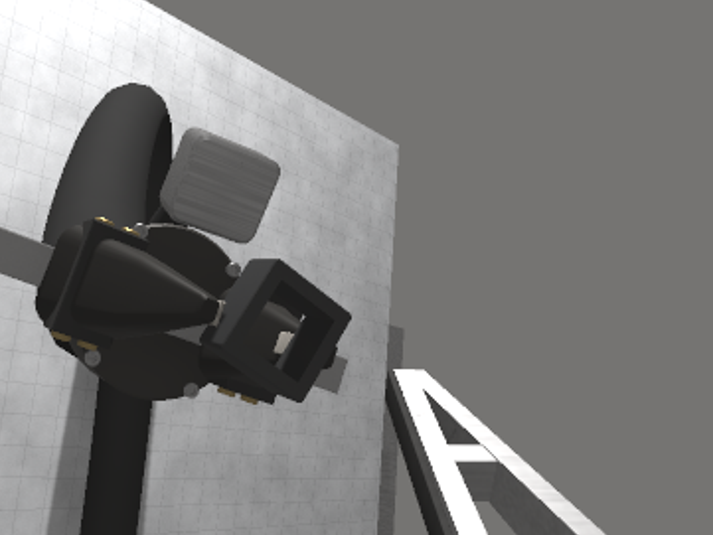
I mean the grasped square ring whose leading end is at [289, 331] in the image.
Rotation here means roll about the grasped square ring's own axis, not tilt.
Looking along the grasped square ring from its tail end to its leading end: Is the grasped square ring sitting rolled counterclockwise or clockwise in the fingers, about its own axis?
Counterclockwise
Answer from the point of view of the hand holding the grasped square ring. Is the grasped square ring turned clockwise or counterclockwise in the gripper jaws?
Counterclockwise
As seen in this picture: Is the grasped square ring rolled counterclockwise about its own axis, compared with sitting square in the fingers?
No
